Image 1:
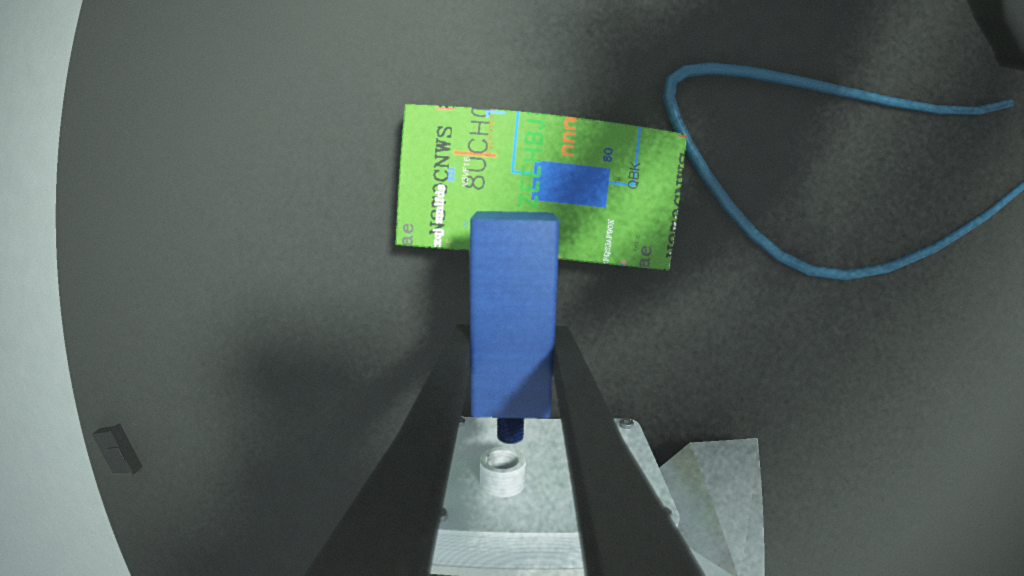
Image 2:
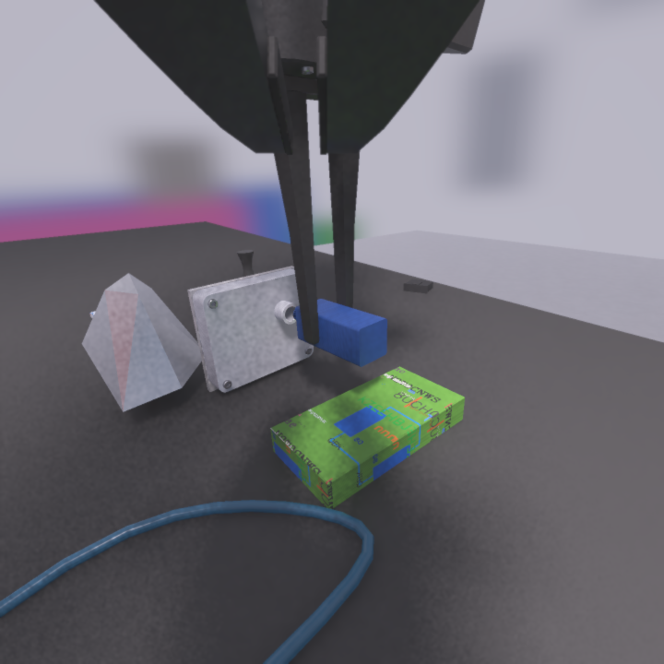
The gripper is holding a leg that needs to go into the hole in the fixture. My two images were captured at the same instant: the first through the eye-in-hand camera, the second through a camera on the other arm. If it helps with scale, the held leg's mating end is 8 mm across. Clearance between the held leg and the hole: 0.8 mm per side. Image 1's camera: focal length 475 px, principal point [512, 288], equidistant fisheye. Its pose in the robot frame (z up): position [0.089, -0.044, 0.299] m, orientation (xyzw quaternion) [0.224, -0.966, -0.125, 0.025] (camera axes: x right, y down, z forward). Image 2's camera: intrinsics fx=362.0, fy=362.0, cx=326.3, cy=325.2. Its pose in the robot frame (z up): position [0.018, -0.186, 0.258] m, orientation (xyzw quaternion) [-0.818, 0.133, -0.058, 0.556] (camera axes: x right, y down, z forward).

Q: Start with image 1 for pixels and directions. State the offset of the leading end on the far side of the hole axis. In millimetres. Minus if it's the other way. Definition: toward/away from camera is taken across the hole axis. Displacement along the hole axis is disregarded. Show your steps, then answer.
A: Image 1: leading end at [510, 437], hole at [502, 459]
Image 2: leading end at [297, 314], hole at [291, 313]
Let g be the gap along the axis, d the offset away from image 1's camera, and s the offset to the right in image 1
s ≈ 2.1 mm
In image 1 it looks 6.6 mm out along the axis: 0.82 g + 0.58 d - 0.01 s = 6.6
In image 2 it looks -1.4 mm across the axis (down is positive): 0.84 d + 0.54 s = -1.4
Solving: g = 10.2 mm, d = -3.0 mm
So: -3.0
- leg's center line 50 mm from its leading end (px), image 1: [513, 268]
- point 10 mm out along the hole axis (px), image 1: [503, 432]
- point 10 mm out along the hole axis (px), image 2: [300, 317]
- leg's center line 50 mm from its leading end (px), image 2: [354, 335]
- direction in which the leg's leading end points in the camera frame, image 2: [-0.66, -0.25, 0.71]
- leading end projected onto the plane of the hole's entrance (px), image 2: [288, 310]
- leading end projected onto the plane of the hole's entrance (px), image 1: [509, 465]

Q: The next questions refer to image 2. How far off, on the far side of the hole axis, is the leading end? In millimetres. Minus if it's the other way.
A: -3.4

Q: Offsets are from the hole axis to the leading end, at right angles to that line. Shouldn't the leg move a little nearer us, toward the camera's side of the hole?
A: No
